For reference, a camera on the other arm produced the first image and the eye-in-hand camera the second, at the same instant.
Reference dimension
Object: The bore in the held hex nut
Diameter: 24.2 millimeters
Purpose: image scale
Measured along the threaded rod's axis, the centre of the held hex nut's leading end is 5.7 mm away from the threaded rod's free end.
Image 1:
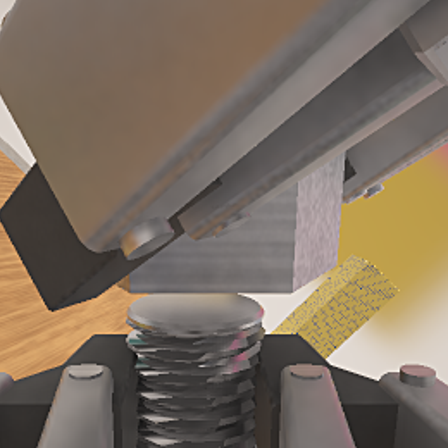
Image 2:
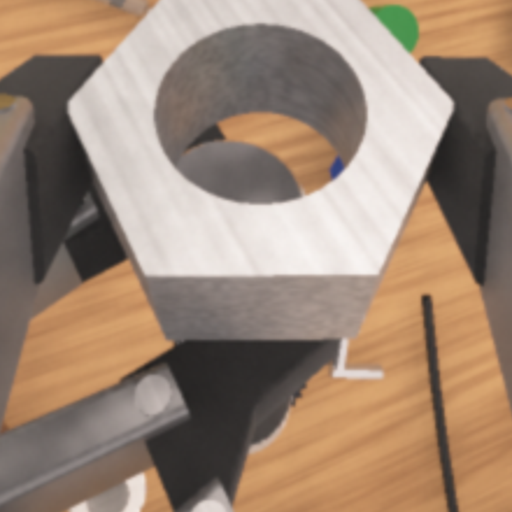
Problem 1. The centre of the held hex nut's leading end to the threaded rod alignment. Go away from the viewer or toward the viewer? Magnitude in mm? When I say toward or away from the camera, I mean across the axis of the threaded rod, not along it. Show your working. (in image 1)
Image 1: leading end at (208, 267), threaded rod at (195, 305)
Image 2: leading end at (260, 188), threaded rod at (226, 208)
Let g be the gap along the axis, d the offset away from image 1's camera, and s the offset to the right in image 1
s ≈ 2.2 mm
In image 1 it looks 6.6 mm out along the axis: 0.96 g + 0.27 d = 6.6
In image 2 it looks 4.7 mm across the axis (right is positive): 0.92 d + 0.4 s = 4.7
Solving: g = 5.7 mm, d = 4.2 mm
=> 4.2 mm toward

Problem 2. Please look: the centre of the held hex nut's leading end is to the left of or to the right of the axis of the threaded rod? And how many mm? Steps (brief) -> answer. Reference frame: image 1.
Leading end at (208, 267), threaded rod at (195, 305)
Gap along the axis ≈ 5.7 mm
Pushed straight on, it lands at (208, 298)
Its miss has a component of 12.5 px to the right
Scale that way ≈ 5.82 px/mm
Offset = 12.5 / 5.82 = 2.1 mm
=> 2.1 mm right

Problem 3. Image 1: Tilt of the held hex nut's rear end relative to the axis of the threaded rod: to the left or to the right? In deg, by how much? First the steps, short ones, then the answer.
Leading end at (208, 267)
10 mm back along its center line: (208, 208)
If it were straight, that would be at (208, 208)
The difference has a component of 0.0 px to the left
At about 5.98 px/mm, that's 0.0 / 5.98 = 0.0 mm
Its rear end leans asin(0.0 / 10) = 0° that way
=> 0 deg
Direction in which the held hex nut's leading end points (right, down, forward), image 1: [0.00, 0.96, 0.28]
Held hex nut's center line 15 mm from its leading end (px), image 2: (260, 130)
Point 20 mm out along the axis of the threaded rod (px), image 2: (221, 134)
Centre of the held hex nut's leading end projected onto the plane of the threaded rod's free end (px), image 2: (260, 207)
